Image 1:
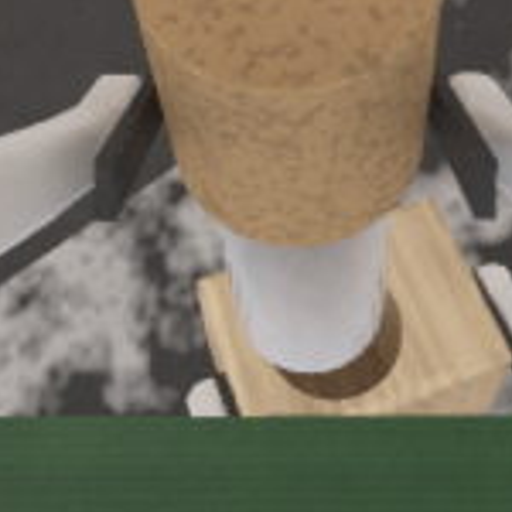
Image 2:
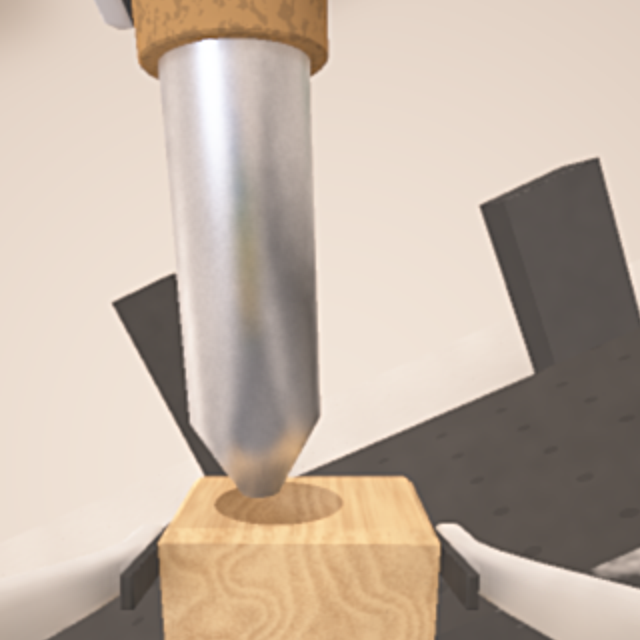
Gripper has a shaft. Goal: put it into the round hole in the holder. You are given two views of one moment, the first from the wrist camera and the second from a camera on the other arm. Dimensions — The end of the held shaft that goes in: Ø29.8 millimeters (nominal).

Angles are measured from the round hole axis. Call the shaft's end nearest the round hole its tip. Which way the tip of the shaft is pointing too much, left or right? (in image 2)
It points too much to the right.
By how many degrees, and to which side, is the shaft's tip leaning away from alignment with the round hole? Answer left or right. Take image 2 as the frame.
2.1 degrees, right
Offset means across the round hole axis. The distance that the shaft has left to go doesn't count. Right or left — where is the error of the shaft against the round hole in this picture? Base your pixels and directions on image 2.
Left
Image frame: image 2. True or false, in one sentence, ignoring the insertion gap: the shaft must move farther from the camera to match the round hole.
False, it must not move farther from the camera.
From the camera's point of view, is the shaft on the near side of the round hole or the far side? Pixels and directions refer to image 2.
The far side.
